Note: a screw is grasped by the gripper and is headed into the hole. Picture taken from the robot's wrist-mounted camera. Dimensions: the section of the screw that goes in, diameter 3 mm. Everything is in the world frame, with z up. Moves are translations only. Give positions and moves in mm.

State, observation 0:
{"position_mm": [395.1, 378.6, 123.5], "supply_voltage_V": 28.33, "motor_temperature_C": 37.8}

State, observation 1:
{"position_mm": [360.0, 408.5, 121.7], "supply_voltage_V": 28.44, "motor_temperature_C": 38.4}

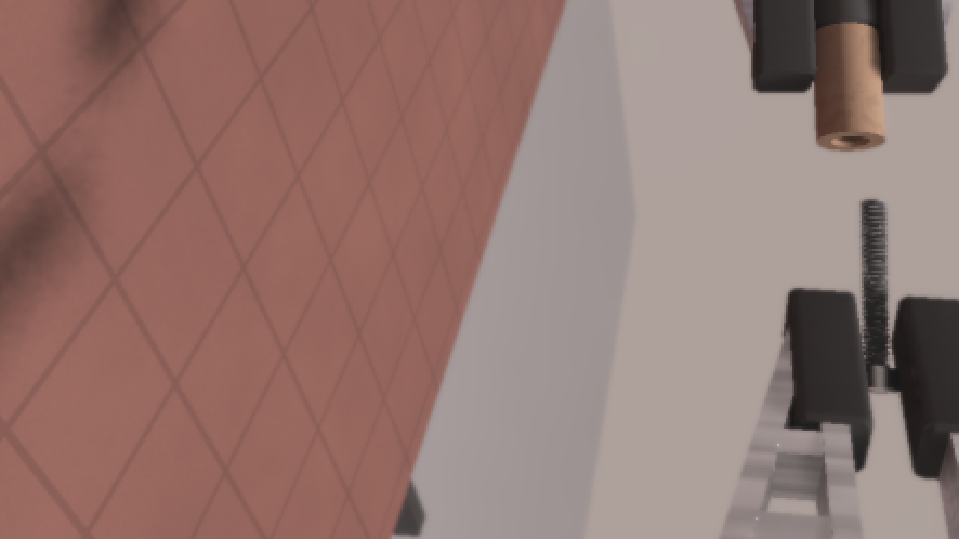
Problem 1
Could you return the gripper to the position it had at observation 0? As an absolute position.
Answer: [395.1, 378.6, 123.5]
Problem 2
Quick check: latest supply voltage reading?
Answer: 28.44 V
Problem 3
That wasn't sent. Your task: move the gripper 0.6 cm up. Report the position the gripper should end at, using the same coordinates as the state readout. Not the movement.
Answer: [360.0, 408.5, 127.7]
